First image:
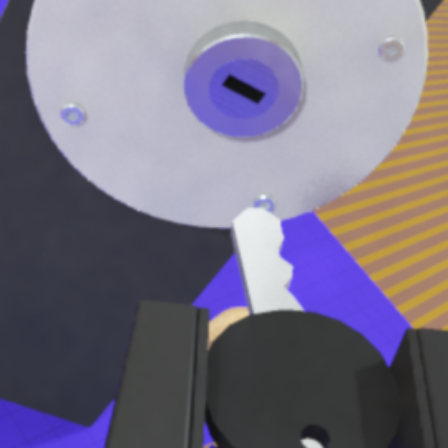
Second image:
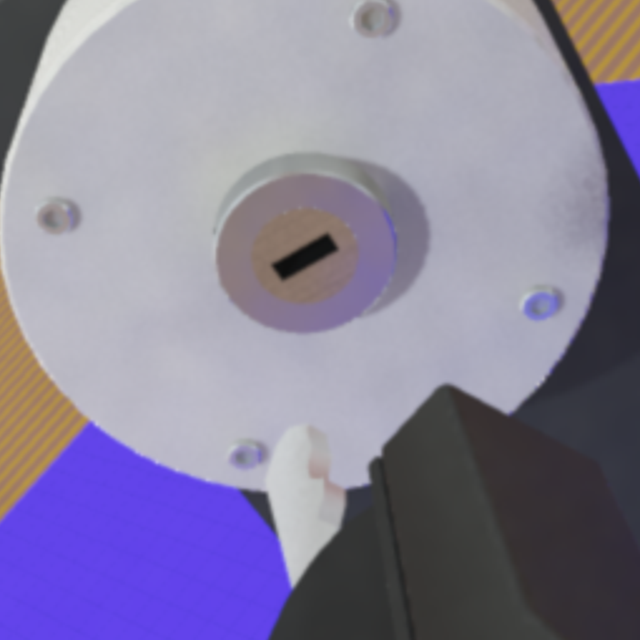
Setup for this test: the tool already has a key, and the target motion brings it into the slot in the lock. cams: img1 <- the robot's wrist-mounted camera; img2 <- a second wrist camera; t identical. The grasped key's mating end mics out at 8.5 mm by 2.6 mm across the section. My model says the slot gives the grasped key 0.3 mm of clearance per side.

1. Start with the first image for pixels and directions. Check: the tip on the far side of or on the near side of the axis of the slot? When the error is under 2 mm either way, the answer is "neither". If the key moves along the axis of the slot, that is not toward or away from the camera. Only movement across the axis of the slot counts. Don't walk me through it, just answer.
Near side
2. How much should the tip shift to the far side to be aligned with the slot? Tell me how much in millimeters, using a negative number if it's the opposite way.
3.1
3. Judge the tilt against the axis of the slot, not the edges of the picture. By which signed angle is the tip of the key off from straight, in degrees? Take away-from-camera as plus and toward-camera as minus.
-5°
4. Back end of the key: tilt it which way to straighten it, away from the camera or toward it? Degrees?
Toward the camera, 5°
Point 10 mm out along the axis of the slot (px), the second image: [307, 294]
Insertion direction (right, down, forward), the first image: [-0.03, -0.67, 0.74]
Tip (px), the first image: [253, 213]
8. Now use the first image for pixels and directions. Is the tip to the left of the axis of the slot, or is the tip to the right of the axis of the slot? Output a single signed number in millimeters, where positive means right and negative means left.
0.4
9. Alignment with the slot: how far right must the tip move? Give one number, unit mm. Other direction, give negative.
-0.4
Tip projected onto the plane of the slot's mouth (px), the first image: [244, 76]
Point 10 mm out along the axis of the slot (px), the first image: [245, 116]
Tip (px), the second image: [292, 441]
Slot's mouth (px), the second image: [304, 257]
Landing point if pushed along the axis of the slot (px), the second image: [284, 247]
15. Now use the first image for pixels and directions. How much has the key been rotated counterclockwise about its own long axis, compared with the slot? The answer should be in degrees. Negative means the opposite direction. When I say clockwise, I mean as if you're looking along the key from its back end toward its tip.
24
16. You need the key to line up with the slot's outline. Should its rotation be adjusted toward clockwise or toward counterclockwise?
It should be adjusted toward clockwise.
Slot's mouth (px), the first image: [243, 89]
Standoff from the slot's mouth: 43.9 mm
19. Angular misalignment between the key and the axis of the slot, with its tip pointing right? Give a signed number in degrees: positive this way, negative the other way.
-7
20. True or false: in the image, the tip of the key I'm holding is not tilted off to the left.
False
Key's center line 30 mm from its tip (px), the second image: [344, 614]
